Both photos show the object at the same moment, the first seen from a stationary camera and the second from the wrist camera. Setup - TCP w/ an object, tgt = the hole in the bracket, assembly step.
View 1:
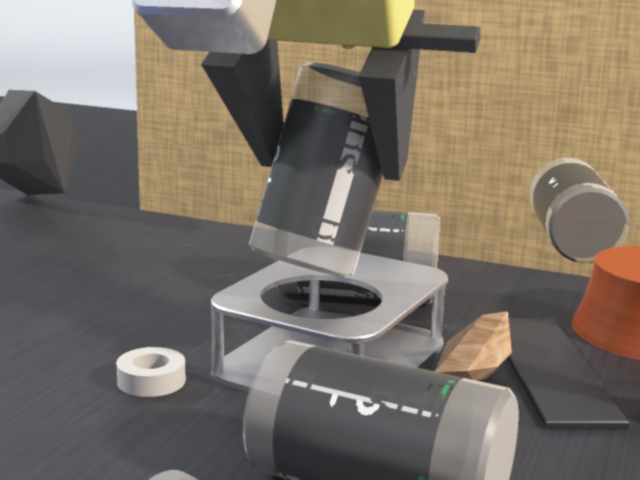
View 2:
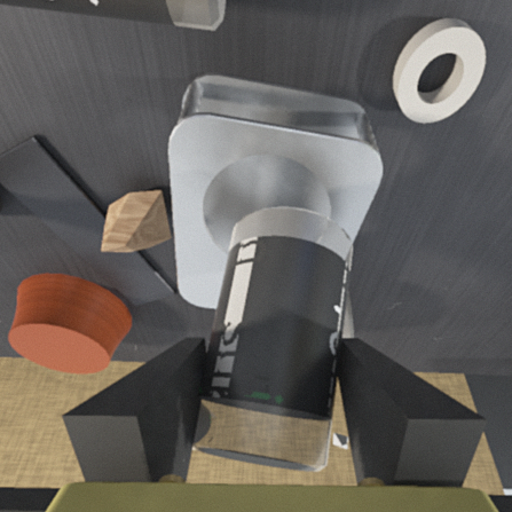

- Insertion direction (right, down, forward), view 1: [-0.03, 0.95, 0.30]
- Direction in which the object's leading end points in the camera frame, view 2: [0.17, -0.96, 0.24]
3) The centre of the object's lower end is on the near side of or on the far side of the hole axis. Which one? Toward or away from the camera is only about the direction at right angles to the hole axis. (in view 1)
Far side
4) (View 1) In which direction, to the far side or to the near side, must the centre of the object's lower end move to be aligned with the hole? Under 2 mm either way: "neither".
Near side
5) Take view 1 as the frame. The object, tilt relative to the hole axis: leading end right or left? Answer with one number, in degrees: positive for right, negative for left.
-15
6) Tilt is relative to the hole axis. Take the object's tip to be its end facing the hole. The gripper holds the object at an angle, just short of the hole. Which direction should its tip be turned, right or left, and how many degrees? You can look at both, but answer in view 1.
Right, 15 degrees
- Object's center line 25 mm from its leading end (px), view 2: (281, 304)
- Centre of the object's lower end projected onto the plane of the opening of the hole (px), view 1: (299, 291)
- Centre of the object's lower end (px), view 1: (300, 263)
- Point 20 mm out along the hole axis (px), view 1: (323, 248)
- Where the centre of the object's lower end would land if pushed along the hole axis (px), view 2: (291, 220)
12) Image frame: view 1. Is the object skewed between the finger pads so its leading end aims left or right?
Left
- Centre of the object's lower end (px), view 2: (292, 241)
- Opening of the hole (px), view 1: (321, 295)
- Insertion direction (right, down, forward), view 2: [0.02, -0.83, 0.56]
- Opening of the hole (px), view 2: (266, 218)
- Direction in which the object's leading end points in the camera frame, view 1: [-0.28, 0.96, 0.03]
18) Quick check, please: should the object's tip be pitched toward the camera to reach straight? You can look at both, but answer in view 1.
No
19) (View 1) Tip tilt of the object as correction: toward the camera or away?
As correction, the tip should be tilted 16° away from the camera.
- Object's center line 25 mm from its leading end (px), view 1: (317, 204)
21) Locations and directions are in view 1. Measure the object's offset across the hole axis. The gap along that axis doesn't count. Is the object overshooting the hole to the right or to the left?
left
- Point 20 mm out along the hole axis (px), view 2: (265, 254)
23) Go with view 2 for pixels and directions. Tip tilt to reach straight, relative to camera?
19° away from the camera.
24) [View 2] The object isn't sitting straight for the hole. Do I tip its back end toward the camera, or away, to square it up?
Toward
